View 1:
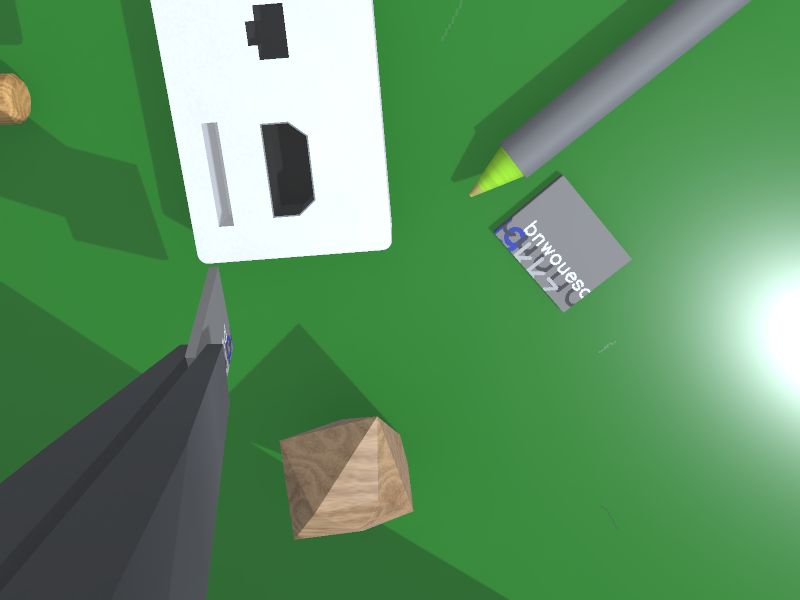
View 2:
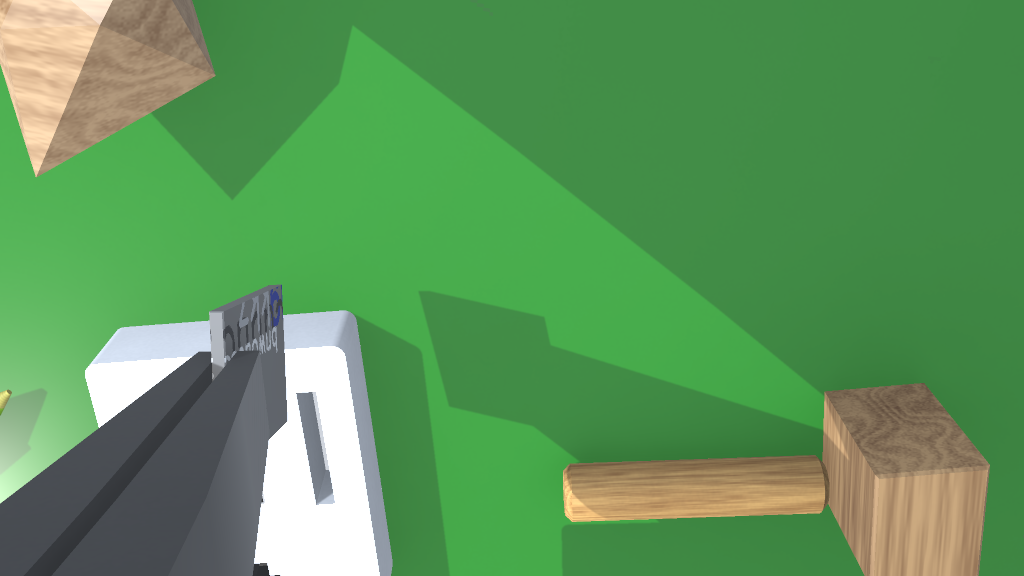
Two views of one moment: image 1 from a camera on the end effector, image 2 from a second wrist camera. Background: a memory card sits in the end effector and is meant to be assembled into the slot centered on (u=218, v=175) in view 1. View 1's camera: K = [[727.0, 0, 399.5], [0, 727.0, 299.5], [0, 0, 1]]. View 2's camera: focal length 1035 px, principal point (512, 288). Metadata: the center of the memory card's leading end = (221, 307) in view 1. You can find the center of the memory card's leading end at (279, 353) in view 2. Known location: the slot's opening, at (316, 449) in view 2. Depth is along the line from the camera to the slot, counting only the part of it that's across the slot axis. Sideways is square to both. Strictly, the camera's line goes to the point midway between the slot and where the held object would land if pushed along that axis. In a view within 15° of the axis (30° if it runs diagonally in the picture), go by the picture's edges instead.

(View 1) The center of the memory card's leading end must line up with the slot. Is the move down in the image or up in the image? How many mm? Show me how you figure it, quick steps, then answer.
Leading end at (221, 307), slot at (218, 175)
Gap along the axis ≈ 15.4 mm
Pushed straight in, it lands at (234, 286)
Its miss has a component of 110.5 px down in the image
Scale that way ≈ 3.82 px/mm
Offset = 110.5 / 3.82 = 28.9 mm
=> Up, 28.9 mm
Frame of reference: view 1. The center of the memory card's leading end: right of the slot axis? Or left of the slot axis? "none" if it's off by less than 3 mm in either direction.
none
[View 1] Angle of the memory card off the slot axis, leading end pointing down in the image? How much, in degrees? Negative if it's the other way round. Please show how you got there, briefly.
Leading end at (221, 307)
10 mm back along its center line: (215, 333)
If it were straight, that would be at (212, 323)
The difference has a component of 10.9 px down in the image
At about 4.03 px/mm, that's 10.9 / 4.03 = 2.7 mm
Its back end leans asin(2.7 / 10) = 16° that way, so its leading end points up in the image
=> -16
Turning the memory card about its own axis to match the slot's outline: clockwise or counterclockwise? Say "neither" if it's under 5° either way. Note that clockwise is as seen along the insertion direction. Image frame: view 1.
neither
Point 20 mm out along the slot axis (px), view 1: (197, 193)
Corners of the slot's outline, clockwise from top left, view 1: (201, 123), (217, 122), (234, 225), (218, 226)
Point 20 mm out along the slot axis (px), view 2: (298, 508)
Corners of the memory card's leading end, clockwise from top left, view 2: (270, 284), (282, 284), (287, 420), (276, 420)
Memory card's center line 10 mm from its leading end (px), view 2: (263, 364)
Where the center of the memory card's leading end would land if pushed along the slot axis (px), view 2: (295, 316)
